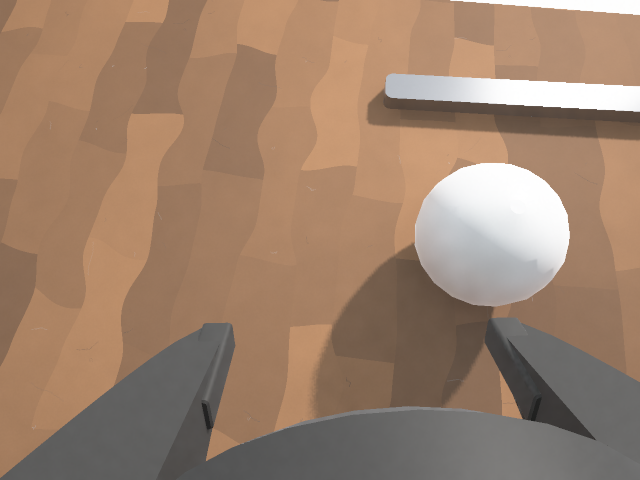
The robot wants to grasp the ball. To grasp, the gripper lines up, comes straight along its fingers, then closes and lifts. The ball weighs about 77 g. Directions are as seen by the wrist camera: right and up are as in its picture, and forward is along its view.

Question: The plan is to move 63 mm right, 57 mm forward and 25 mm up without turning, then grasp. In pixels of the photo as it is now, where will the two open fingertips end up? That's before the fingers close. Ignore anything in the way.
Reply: (407, 246) and (579, 242)

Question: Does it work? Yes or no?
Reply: Yes

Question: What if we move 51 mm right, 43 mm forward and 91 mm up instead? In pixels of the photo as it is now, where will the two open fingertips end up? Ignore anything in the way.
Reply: (384, 82) and (570, 78)

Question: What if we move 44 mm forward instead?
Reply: (256, 309) and (441, 306)
